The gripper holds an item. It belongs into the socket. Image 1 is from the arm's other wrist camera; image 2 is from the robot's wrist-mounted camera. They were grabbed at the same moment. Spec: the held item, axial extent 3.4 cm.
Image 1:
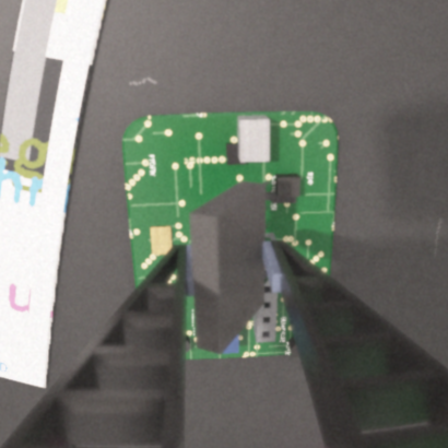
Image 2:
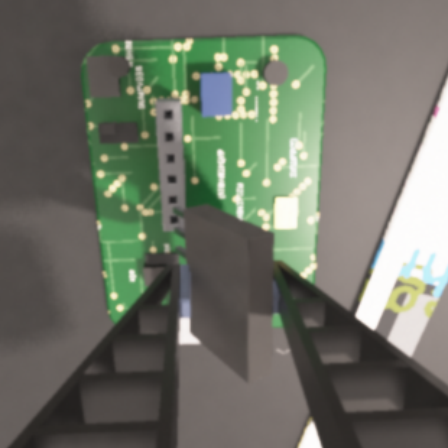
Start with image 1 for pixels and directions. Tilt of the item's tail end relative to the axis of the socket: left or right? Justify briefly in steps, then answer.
Leading end at (268, 231)
30 mm back along its center line: (215, 280)
If it were straight, that would be at (288, 285)
The difference has a component of 68.5 px left
At about 4.83 px/mm, that's 68.5 / 4.83 = 14.2 mm
Its tail end leans asin(14.2 / 30) = 28° that way, so its leading end points right
Answer: Left
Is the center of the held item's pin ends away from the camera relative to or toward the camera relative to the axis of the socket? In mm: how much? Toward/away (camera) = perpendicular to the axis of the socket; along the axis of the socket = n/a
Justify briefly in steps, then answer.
Image 1: leading end at (268, 231), socket at (267, 297)
Image 2: leading end at (178, 258), socket at (171, 169)
Let g be the gap along the axis, d the offset away from image 1's camera, and s the offset to the right in image 1
s ≈ 5.5 mm
In image 1 it looks -16.6 mm out along the axis: 0.51 g + 0.86 d - 0.03 s = -16.6
In image 2 it looks 21.3 mm out along the axis: 0.21 g - 0.86 d + 0.46 s = 21.3
Solving: g = 3.2 mm, d = -21.0 mm
Answer: 21.0 mm toward
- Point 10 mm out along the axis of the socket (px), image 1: (272, 316)
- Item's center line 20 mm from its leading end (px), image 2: (221, 286)
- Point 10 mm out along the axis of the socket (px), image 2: (169, 179)
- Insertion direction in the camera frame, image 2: [-0.02, -0.38, 0.93]
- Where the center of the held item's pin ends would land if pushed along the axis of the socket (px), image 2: (178, 253)
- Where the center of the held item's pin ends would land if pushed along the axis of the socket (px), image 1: (266, 226)
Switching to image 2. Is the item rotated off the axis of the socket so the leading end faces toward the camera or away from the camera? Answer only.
Away
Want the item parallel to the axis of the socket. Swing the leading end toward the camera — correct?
Yes
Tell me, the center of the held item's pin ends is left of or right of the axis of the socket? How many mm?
3.6 mm right
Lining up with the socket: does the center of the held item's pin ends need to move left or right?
Left
